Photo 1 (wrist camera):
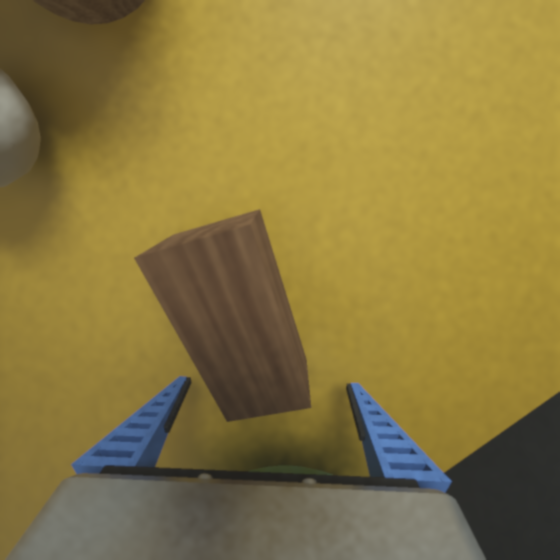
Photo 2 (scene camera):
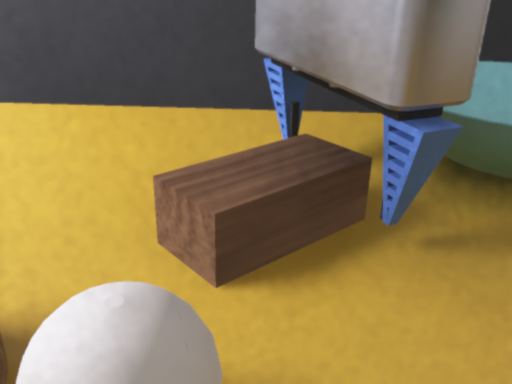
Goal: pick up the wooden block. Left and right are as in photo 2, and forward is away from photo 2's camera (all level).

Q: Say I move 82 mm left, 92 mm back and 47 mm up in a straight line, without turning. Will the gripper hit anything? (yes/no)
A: no
